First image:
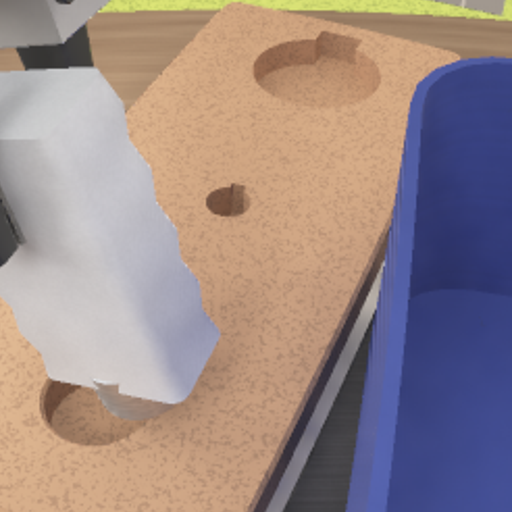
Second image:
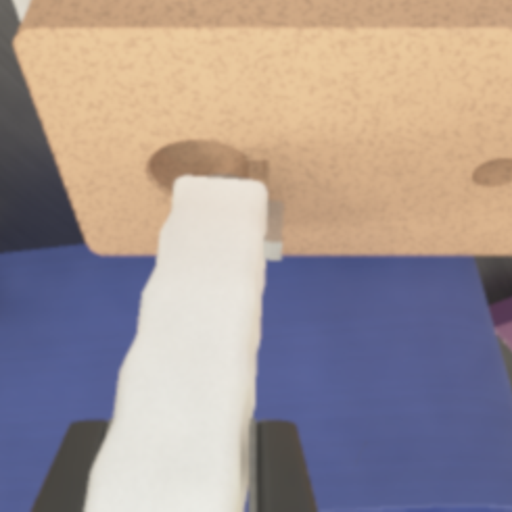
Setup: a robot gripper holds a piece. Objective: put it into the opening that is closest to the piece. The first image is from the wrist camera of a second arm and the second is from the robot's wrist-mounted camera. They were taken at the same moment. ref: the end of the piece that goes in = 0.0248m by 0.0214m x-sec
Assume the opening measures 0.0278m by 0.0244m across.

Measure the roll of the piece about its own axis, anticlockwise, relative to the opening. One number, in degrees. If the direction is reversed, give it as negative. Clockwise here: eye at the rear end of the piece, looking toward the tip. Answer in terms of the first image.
0
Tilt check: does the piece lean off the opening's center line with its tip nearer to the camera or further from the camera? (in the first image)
Nearer
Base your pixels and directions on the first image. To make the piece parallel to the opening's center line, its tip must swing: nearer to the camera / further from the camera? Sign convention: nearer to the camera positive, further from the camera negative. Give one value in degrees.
-4
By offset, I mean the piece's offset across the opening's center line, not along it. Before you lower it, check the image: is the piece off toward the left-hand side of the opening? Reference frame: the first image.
No
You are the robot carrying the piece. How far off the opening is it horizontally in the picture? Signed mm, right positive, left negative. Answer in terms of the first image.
+11.2 mm
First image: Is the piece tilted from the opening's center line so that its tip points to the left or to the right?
Right
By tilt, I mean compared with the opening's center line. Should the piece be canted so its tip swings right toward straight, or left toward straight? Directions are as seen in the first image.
Left
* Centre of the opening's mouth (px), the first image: [97, 397]
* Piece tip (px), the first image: [147, 382]
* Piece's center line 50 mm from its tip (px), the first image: [56, 213]
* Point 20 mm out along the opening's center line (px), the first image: [87, 338]
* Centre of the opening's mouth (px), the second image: [200, 172]
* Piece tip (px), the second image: [226, 205]
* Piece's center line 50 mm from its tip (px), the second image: [191, 412]
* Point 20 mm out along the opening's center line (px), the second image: [194, 251]
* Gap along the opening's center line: 3.1 mm
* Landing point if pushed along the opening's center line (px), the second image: [226, 194]
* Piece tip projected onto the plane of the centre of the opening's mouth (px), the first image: [148, 391]
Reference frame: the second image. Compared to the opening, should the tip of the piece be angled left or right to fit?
Left.
